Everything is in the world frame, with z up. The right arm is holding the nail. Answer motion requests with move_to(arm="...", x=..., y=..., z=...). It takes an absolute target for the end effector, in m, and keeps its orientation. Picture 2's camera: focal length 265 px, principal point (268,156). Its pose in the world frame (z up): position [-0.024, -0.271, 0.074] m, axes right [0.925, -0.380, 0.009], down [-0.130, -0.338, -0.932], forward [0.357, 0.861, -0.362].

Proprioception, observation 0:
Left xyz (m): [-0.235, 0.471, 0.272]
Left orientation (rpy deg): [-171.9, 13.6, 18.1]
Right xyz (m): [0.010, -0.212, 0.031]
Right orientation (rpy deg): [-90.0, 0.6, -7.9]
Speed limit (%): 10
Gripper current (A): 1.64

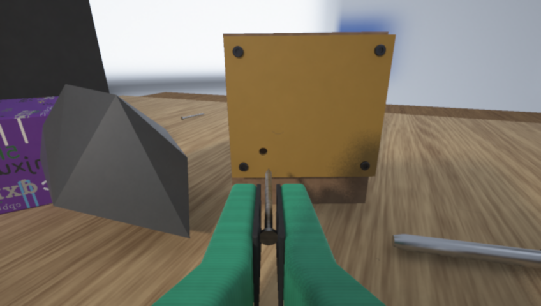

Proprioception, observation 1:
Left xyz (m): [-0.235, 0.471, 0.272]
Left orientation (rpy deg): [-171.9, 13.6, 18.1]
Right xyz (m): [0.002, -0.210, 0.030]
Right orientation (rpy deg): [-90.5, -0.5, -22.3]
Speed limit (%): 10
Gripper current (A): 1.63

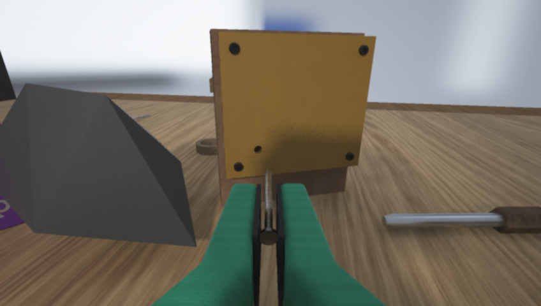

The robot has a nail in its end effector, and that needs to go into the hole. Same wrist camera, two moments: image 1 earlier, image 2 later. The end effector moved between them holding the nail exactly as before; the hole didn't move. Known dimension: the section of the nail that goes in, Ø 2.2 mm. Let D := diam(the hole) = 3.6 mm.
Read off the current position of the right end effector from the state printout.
[0.002, -0.210, 0.030]
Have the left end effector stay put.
move_to(arm="left", x=-0.235, y=0.471, z=0.272)
